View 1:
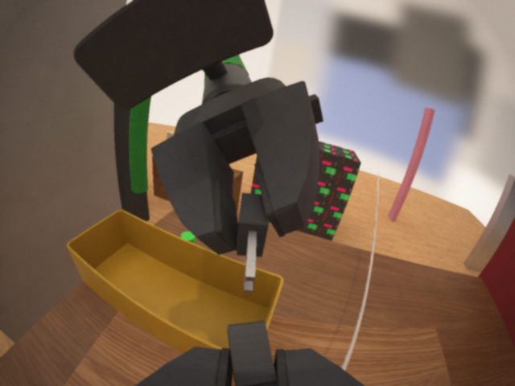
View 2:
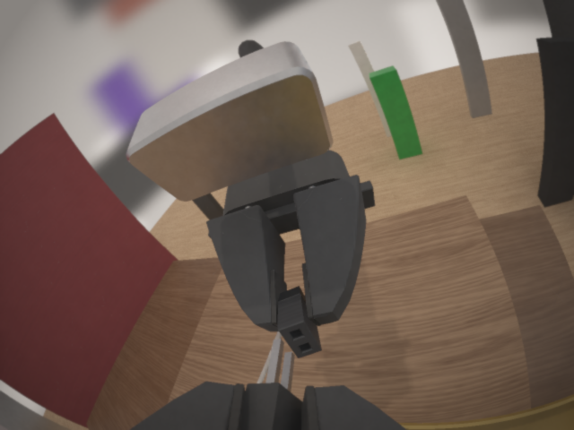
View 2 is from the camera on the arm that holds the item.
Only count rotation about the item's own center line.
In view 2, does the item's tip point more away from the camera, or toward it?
away
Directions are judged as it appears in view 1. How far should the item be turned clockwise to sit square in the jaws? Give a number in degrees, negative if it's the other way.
-27
